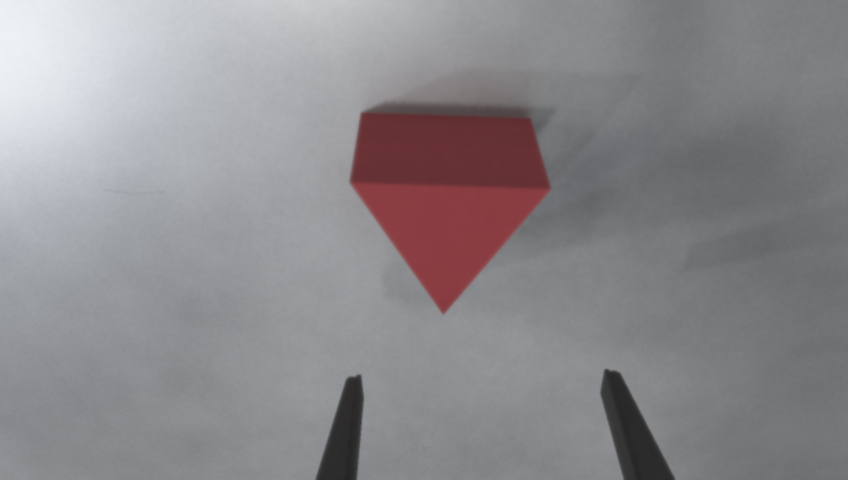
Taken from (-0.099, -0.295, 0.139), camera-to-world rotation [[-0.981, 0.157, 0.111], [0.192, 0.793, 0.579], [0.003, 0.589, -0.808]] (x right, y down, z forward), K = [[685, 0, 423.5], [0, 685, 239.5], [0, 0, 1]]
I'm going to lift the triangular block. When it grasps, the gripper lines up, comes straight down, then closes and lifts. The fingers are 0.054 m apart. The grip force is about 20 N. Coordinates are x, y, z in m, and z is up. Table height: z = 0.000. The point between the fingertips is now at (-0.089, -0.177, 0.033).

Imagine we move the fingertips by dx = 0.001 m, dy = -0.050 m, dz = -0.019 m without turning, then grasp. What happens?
It's held firmly, and lifts cleanly.

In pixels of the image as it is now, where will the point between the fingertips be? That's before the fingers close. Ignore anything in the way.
(436, 152)
